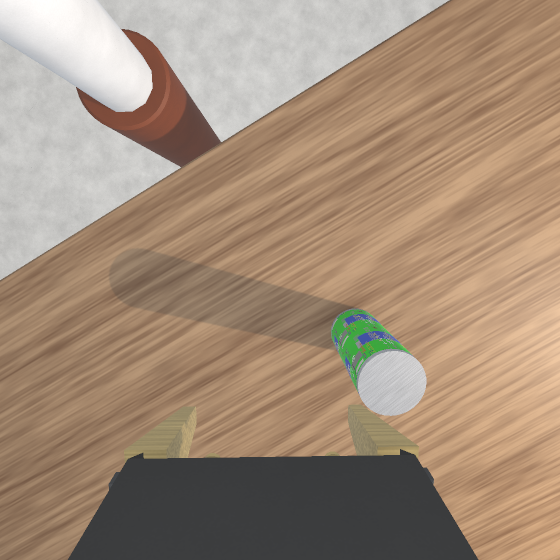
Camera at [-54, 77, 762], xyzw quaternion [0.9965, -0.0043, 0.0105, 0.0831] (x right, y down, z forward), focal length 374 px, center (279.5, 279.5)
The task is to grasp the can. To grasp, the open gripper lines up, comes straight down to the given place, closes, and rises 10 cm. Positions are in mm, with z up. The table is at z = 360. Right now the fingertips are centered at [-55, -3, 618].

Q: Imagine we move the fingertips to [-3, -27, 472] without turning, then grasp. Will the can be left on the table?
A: Yes

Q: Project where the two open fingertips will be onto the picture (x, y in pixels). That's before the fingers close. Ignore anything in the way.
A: [297, 346] and [374, 346]

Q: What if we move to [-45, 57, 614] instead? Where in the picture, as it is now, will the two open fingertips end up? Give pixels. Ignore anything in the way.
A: [217, 267] and [375, 267]

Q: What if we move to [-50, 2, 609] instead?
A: [211, 392] and [355, 390]

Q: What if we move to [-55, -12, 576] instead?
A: [213, 388] and [331, 387]

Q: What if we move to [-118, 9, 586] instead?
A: [78, 358] and [207, 357]

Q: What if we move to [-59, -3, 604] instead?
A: [193, 398] and [332, 396]

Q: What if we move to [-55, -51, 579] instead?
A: [215, 458] and [332, 456]

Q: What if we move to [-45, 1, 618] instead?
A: [221, 405] and [372, 403]

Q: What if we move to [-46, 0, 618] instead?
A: [218, 406] and [370, 404]
